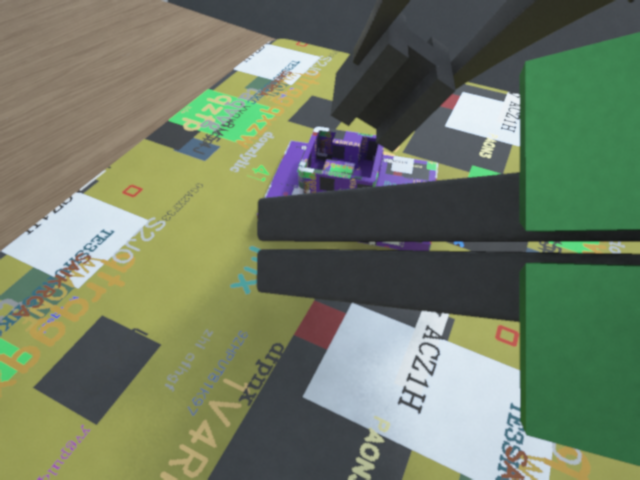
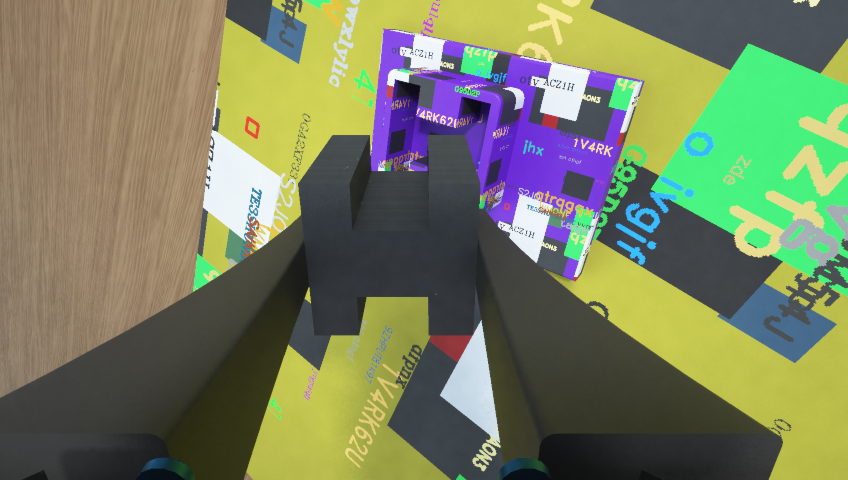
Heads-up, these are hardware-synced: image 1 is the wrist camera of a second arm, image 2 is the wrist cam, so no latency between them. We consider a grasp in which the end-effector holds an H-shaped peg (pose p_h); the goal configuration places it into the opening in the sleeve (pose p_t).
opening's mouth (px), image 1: (343, 152)
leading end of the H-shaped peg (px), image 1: (363, 112)
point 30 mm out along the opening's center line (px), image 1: (346, 109)
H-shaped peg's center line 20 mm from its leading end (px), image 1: (387, 85)
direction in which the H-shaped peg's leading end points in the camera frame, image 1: [-0.54, 0.50, 0.68]
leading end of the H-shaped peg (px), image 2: (400, 197)
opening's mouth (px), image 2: (432, 145)
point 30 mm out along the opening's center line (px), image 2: (384, 160)
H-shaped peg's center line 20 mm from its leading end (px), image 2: (397, 222)
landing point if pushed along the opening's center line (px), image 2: (453, 174)
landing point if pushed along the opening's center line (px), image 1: (358, 163)
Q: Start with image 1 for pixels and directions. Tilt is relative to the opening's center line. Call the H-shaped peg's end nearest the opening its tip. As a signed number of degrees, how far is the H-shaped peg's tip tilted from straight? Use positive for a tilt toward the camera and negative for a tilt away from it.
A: -3°
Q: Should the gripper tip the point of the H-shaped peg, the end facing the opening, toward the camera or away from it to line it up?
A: Toward the camera
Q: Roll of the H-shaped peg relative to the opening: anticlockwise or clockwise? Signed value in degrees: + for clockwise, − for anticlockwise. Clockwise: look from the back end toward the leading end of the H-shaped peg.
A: -9
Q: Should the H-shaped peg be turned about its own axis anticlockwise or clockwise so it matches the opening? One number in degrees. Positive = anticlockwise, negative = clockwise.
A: -9
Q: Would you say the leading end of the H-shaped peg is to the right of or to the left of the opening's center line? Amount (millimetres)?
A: right, 9.5 mm
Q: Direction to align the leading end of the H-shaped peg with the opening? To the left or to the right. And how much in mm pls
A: left, 9.5 mm
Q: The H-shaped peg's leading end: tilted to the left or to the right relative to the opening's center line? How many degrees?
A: left, 32 degrees
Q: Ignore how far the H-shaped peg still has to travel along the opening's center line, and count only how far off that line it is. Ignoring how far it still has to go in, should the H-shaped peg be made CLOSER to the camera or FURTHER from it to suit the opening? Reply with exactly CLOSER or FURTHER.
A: FURTHER
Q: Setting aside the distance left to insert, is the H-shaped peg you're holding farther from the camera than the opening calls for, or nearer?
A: Nearer
